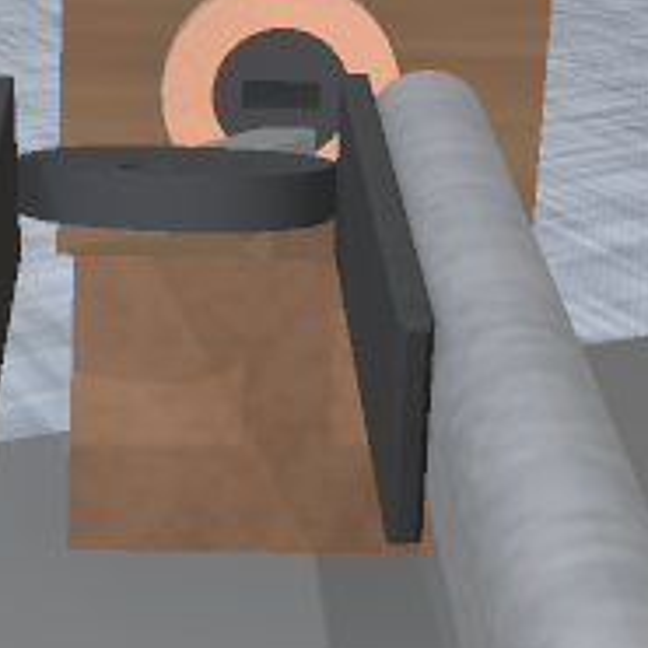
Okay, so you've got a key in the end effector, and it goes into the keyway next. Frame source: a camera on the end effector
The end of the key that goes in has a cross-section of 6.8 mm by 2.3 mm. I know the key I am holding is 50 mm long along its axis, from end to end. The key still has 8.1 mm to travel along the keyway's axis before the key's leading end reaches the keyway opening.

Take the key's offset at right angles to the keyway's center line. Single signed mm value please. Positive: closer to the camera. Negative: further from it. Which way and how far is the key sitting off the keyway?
-2.0

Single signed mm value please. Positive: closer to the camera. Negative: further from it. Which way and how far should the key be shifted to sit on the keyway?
2.0

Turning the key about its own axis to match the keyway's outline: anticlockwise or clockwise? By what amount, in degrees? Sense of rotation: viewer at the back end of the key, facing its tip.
Clockwise, 2°

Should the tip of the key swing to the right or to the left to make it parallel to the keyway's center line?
Left

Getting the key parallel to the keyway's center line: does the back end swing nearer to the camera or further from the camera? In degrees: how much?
Further, 18°

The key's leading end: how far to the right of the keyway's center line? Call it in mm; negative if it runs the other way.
0.9

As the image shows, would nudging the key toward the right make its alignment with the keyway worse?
Yes
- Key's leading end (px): [303, 141]
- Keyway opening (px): [281, 95]
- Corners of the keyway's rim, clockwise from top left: [242, 80], [321, 82], [319, 109], [241, 107]
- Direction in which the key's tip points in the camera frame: [0.24, 0.05, 0.97]
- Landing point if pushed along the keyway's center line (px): [296, 112]
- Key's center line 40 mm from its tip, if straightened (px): [356, 348]
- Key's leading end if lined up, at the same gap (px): [287, 122]
